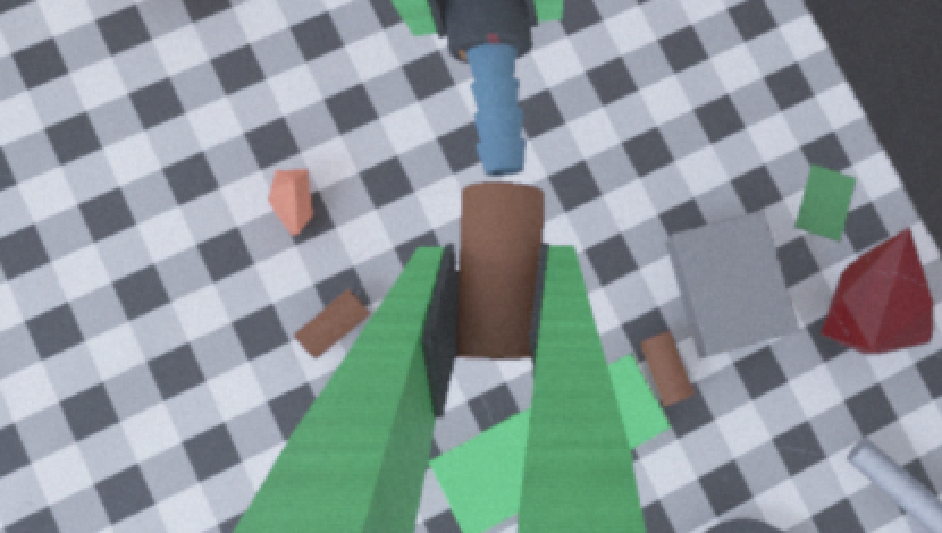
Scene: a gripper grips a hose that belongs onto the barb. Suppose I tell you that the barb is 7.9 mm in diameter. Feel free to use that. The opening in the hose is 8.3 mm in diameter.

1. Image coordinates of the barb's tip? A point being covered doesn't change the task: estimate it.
(504, 172)

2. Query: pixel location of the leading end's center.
(503, 190)

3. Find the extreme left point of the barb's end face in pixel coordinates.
(484, 174)

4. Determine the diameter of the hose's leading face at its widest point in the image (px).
84

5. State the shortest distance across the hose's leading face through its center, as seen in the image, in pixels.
18

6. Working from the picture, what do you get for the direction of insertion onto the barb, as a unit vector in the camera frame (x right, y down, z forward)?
[-0.13, -0.98, 0.12]

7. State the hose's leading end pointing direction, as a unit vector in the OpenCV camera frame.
[0.00, -0.99, 0.17]

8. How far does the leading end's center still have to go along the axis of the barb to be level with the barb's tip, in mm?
3.7 mm

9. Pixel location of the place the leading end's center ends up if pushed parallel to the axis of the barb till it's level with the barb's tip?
(500, 166)

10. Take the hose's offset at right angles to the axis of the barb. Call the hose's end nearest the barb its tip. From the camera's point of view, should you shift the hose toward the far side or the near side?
The far side

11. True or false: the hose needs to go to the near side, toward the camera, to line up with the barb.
False

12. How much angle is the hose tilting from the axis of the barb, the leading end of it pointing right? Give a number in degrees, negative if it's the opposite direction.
+8

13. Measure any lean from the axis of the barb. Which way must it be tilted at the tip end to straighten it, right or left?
left

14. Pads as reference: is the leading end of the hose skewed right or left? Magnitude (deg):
1° right

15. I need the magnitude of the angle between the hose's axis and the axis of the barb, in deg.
8
